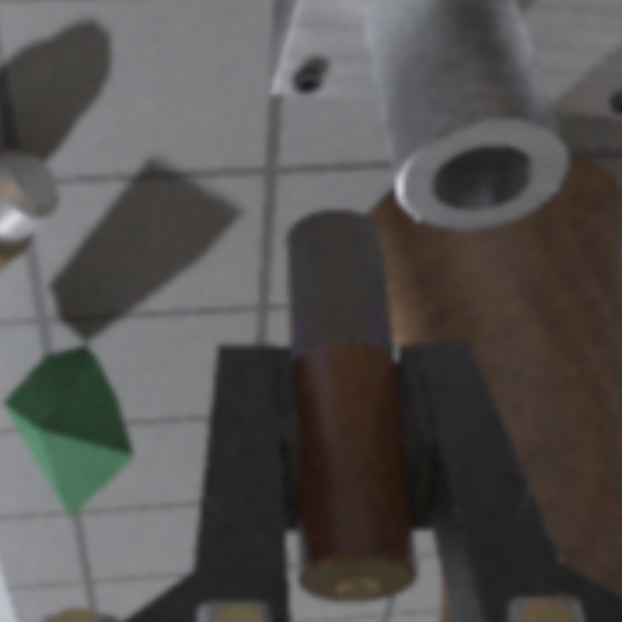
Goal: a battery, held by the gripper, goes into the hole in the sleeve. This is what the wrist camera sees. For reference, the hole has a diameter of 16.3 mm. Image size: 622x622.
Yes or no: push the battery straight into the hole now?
No. Swing the battery's tail end 4 degrees right, pivoting on its tip. Move the battery 23.8 mm right and 5.9 mm away from the camera. Then guide it straight in.
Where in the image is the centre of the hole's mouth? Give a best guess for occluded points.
(483, 178)
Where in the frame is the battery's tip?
(333, 236)
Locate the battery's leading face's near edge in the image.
(325, 207)
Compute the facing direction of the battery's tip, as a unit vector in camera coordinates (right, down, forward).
[-0.03, -0.71, 0.71]
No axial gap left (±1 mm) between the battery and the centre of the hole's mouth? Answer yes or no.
no
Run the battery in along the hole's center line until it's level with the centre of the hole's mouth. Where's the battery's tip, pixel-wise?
(326, 186)
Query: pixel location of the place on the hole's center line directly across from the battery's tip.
(496, 228)
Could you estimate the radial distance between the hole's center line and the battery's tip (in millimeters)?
24.5 mm
